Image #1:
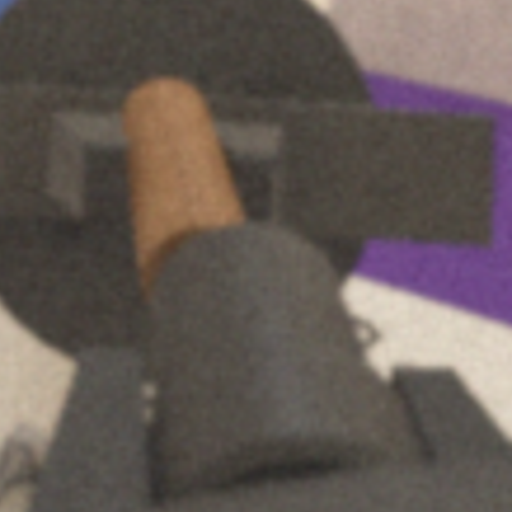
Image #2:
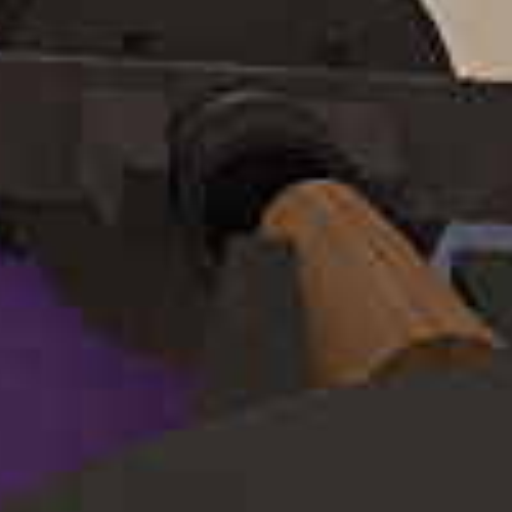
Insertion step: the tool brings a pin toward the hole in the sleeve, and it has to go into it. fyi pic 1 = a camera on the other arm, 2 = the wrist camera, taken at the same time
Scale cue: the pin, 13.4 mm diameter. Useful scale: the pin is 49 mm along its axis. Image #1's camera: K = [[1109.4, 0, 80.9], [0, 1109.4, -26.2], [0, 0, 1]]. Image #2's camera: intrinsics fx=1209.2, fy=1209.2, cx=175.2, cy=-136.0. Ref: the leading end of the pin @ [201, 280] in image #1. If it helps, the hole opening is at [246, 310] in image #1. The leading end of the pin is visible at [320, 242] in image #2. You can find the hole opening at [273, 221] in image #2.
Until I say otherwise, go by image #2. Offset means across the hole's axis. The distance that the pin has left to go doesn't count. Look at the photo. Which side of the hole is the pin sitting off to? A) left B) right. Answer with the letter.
B
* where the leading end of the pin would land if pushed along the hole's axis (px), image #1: [206, 312]
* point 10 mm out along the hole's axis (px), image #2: [283, 243]
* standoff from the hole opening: 6.7 mm
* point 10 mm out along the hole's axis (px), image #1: [236, 263]
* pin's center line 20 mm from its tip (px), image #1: [183, 202]

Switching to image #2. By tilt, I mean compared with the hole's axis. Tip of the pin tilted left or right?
Left

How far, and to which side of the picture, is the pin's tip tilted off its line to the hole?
2° to the left
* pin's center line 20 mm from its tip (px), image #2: [358, 300]
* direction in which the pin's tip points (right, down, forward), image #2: [-0.06, 0.05, 1.00]
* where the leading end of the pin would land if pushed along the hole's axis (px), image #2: [311, 228]
